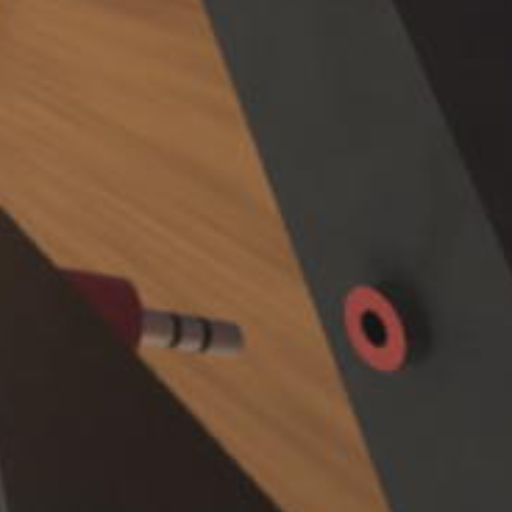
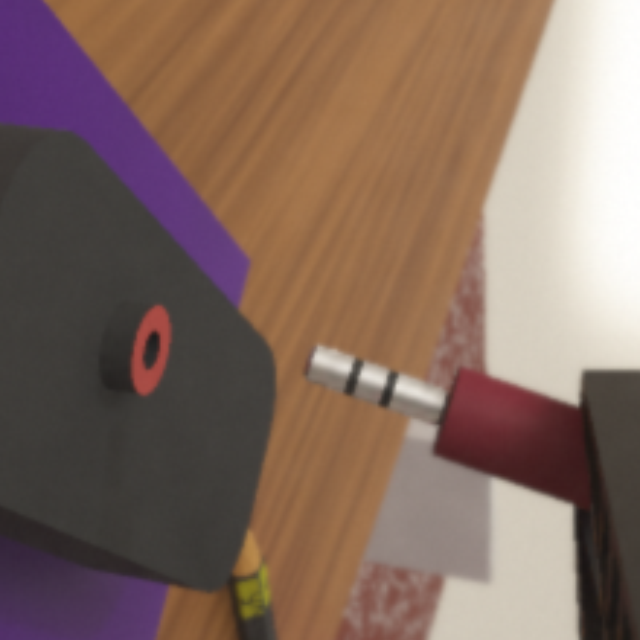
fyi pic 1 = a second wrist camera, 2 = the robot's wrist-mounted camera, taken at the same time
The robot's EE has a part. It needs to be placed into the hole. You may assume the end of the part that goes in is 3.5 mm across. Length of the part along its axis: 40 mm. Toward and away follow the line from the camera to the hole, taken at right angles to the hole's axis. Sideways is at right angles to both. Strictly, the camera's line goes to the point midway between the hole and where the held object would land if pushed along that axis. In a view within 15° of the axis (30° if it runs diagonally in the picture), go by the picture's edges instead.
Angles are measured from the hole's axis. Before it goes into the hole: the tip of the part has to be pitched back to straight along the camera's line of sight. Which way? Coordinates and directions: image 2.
Away from the lens

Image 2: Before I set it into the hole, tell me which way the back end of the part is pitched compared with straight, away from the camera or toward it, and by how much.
Away from the camera by 14.1°

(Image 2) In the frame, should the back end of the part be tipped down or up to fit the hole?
up

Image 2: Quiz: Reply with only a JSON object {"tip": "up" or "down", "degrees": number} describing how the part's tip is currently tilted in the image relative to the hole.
{"tip": "up", "degrees": 10.3}

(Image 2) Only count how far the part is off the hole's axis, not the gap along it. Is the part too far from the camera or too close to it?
Too far from the camera, by 1.9 mm.

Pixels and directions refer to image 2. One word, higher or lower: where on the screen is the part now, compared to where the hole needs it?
higher

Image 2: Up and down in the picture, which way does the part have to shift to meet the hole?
Down

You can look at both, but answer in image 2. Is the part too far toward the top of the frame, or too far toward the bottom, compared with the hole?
Too far toward the top
